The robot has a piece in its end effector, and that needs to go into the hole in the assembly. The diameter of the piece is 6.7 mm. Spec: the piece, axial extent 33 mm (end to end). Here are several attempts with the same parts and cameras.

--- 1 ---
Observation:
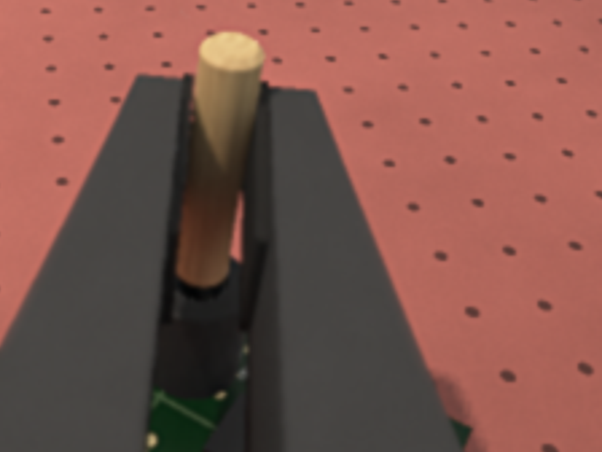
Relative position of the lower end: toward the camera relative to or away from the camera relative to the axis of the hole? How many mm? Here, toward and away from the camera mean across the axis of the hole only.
Toward, 3 mm
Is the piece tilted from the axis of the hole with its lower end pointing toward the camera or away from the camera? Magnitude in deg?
Away, 1°
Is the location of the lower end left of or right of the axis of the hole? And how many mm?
0 mm
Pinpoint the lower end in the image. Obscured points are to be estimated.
(200, 270)
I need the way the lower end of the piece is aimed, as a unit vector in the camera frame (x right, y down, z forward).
[-0.07, 0.77, 0.63]

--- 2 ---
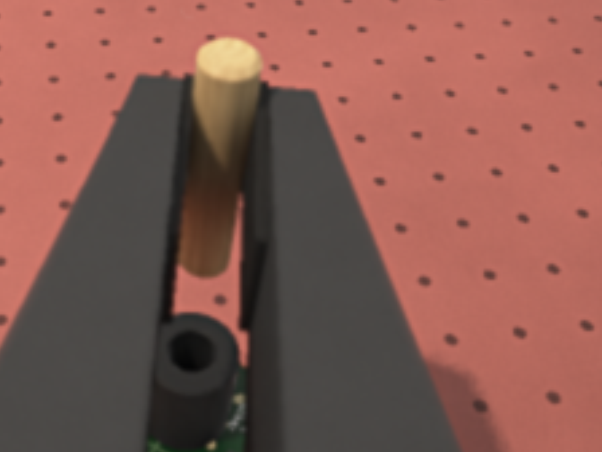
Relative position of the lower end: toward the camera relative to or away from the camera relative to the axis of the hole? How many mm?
0 mm
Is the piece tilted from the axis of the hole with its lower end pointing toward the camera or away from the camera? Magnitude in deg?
0°
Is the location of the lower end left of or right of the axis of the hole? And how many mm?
0 mm
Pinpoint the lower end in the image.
(203, 261)
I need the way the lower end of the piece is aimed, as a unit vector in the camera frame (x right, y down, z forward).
[-0.05, 0.72, 0.70]

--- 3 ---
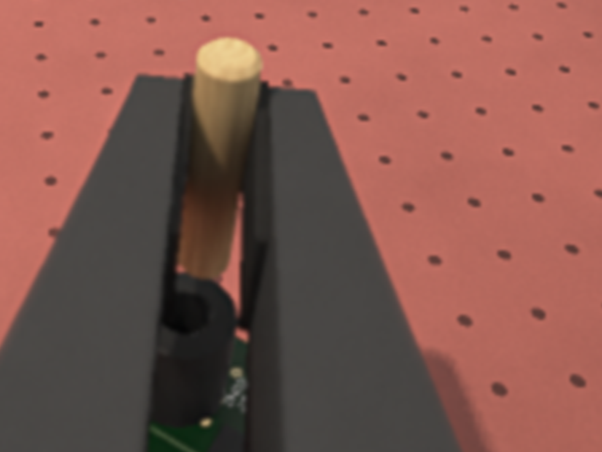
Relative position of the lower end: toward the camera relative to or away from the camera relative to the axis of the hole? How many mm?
Away, 3 mm
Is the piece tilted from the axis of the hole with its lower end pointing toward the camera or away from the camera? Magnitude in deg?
Away, 2°
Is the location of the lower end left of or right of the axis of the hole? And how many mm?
Right, 2 mm
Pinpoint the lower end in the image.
(203, 261)
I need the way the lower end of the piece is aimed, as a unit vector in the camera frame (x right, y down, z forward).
[-0.05, 0.72, 0.70]

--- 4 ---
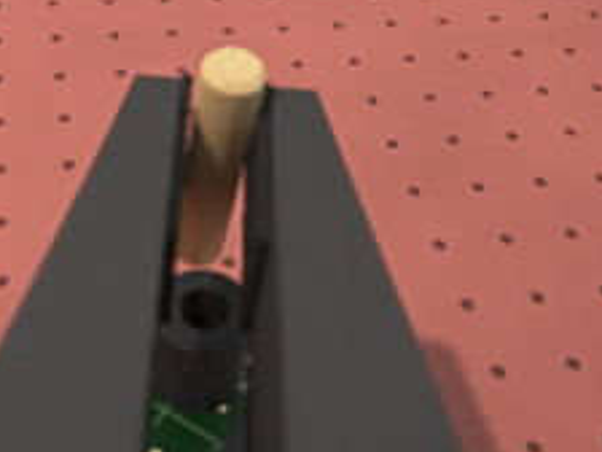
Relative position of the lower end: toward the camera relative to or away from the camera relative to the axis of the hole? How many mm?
Away, 1 mm
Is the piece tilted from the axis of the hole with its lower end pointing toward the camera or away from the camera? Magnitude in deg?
Away, 5°
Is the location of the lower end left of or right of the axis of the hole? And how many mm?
Left, 2 mm
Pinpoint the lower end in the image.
(196, 247)
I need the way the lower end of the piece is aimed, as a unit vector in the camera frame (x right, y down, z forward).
[-0.09, 0.63, 0.77]
